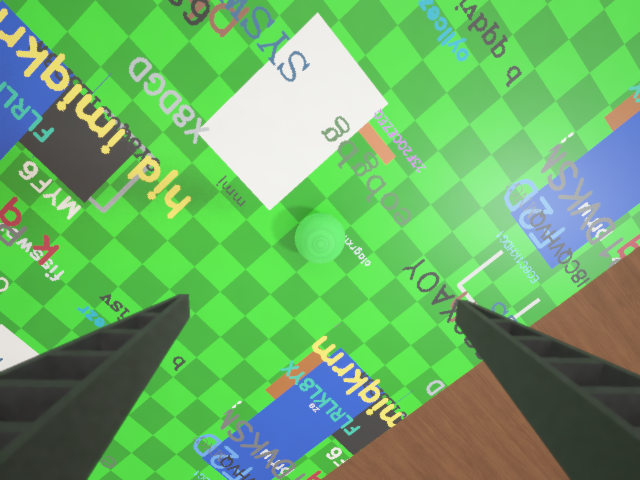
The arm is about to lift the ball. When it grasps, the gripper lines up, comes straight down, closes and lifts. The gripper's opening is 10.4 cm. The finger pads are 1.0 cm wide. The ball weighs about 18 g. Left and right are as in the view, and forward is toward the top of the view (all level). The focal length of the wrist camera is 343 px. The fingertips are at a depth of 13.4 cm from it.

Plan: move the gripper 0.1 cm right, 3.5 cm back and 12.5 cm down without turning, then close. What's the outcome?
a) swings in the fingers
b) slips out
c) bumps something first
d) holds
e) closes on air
e

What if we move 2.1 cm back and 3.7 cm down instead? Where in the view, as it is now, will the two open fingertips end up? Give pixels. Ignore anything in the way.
(218, 312) and (422, 316)

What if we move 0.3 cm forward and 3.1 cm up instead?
(152, 342) and (499, 348)

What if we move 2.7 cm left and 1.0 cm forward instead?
(114, 281) and (389, 287)

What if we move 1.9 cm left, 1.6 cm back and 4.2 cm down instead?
(182, 299) and (384, 303)
